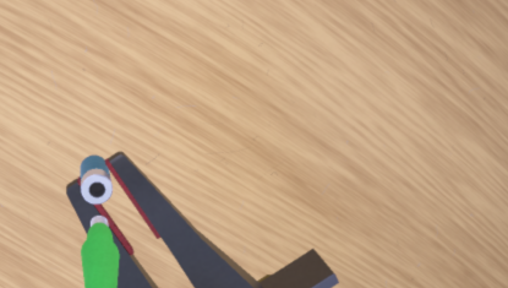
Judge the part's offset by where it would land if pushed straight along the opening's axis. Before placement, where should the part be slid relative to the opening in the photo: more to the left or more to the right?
It should be slid more to the right.

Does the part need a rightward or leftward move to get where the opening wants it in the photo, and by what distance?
Rightward, 1 mm

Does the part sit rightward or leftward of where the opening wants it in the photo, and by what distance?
Leftward, 1 mm

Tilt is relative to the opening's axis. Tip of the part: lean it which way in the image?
Left
